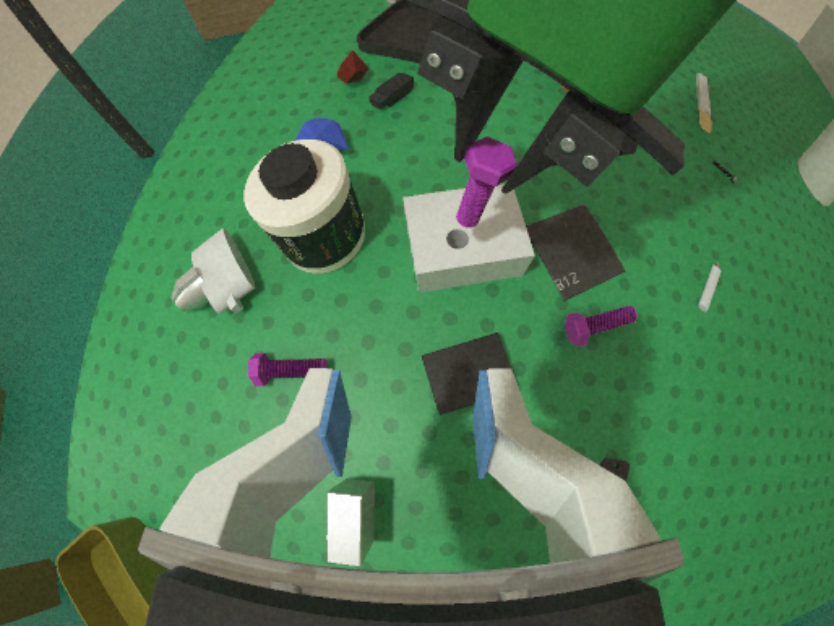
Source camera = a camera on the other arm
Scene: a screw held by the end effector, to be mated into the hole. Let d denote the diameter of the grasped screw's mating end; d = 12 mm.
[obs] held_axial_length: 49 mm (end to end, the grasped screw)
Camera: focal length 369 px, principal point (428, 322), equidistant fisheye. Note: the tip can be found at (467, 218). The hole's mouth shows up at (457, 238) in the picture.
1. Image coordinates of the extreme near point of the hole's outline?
(456, 248)
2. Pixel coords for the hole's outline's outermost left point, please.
(446, 237)
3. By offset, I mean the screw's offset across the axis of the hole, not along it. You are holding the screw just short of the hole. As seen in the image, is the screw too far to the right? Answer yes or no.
Yes
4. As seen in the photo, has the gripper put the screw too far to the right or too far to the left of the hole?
It has put it too far to the right.
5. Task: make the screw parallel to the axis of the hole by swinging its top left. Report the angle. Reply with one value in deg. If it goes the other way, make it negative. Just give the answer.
7
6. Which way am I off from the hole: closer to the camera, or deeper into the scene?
Closer to the camera.
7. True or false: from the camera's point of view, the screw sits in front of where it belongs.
True
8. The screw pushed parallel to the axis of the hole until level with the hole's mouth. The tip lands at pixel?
(463, 245)
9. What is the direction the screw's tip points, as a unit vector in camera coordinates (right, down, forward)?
[-0.12, 0.28, 0.95]
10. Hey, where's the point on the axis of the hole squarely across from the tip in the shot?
(461, 211)
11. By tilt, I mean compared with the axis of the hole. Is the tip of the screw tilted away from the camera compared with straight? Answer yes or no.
no
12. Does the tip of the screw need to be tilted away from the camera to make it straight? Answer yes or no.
yes
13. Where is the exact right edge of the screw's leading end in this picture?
(478, 221)
